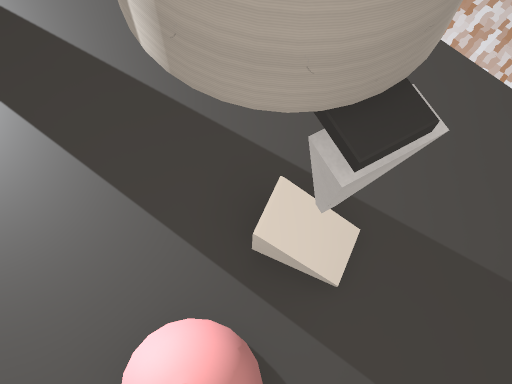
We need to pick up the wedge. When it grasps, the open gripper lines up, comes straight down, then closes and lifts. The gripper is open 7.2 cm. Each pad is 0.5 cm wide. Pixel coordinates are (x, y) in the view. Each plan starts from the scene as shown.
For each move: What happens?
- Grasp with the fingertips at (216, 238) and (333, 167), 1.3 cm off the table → It slips out as the fingers close.
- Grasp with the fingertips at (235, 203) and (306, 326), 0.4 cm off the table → It slips out as the fingers close.
